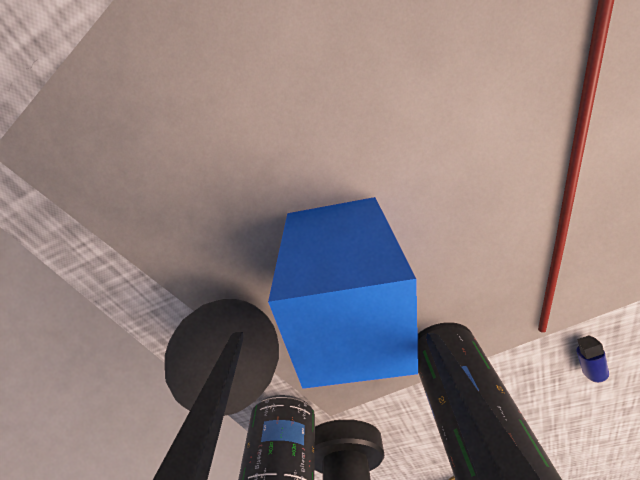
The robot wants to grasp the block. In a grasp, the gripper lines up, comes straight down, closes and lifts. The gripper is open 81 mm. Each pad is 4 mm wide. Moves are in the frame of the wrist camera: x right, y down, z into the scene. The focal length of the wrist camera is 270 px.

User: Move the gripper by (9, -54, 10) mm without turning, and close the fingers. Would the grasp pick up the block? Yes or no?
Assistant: No

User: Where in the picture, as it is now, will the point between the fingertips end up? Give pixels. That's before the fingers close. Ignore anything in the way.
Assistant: (352, 215)

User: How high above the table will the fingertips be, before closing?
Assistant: 37 mm

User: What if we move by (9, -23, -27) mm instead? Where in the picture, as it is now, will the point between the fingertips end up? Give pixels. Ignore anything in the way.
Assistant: (367, 294)

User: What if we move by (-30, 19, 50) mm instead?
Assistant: (282, 336)

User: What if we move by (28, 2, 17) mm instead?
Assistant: (389, 326)

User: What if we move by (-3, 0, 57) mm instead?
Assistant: (326, 304)
